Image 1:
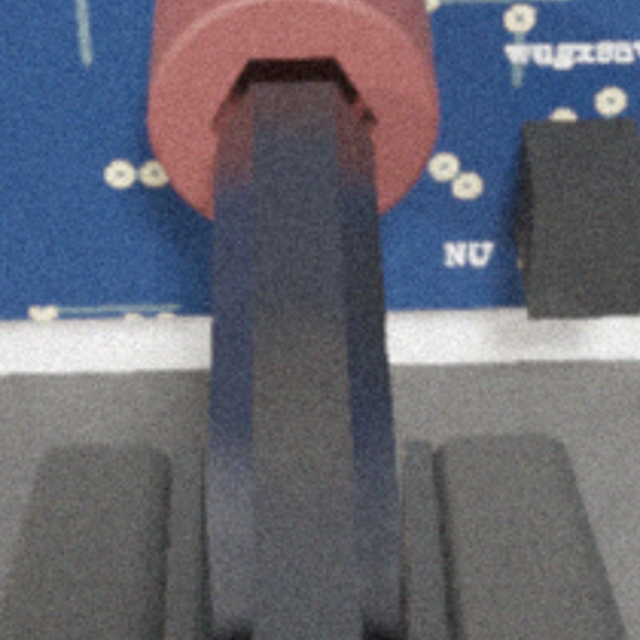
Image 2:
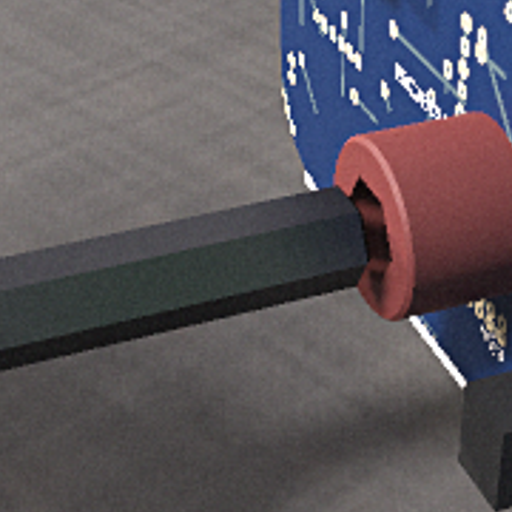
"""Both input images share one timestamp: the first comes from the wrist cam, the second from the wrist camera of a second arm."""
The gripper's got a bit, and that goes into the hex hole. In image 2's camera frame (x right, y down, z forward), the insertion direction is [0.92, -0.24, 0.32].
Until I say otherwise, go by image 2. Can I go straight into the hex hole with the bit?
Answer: Yes. It's lined up and straight, so slide it straight in.
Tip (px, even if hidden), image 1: [294, 139]
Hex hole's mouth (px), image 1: [293, 123]
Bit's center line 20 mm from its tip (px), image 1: [299, 363]
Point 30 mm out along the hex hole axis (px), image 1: [300, 475]
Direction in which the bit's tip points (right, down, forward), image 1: [-0.01, -0.67, 0.74]
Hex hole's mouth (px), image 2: [369, 230]
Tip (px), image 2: [352, 235]
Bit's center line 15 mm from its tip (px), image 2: [180, 274]
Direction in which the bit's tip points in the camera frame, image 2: [0.92, -0.24, 0.32]
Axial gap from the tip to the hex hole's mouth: 1.5 mm
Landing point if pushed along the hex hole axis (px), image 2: [369, 231]
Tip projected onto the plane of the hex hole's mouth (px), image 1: [294, 124]
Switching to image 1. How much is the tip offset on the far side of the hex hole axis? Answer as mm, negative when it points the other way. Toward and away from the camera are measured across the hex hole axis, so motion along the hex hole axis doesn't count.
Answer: 0.1
